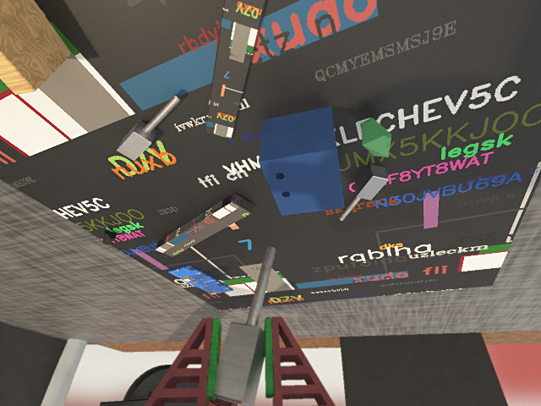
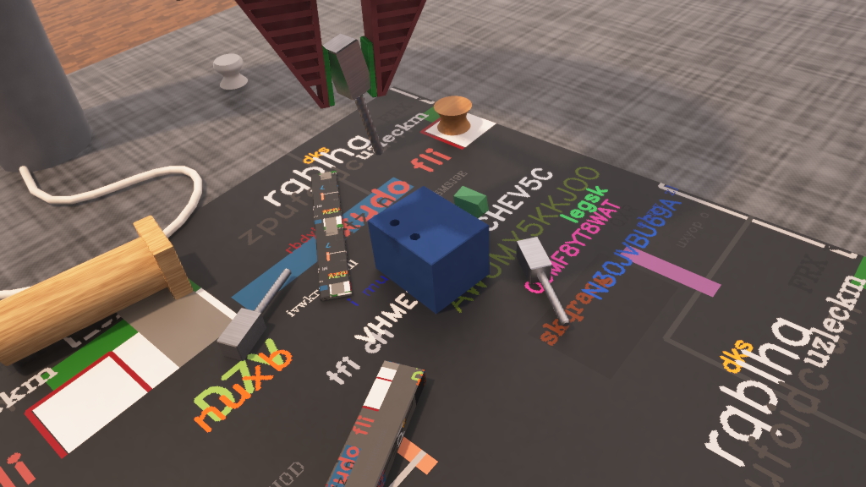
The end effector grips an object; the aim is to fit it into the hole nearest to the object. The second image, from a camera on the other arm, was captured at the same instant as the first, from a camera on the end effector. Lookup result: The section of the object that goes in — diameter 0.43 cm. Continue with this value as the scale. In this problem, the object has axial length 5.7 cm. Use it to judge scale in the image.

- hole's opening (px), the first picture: [279, 176]
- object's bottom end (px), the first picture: [271, 247]
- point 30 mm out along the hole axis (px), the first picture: [277, 223]
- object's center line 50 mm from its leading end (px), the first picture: [238, 375]
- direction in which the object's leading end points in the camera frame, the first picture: [0.23, -0.77, 0.60]
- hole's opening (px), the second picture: [394, 222]
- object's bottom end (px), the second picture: [379, 153]
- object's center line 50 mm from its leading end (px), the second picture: [344, 59]
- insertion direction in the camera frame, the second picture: [0.07, 0.74, 0.67]
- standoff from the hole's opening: 43.1 mm
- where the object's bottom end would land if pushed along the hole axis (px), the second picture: [390, 224]
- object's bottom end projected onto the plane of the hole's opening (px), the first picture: [275, 175]
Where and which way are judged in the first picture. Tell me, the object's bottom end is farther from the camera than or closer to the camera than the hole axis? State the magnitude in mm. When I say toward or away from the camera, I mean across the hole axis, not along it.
closer, 0.3 mm
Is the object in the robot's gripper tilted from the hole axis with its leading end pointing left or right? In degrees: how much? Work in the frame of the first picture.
right, 10.3°
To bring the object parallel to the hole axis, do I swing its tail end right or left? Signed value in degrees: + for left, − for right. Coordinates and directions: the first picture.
-10.3
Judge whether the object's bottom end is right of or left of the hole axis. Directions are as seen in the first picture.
left
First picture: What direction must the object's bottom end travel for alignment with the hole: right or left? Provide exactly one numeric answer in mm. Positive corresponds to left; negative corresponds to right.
-2.4
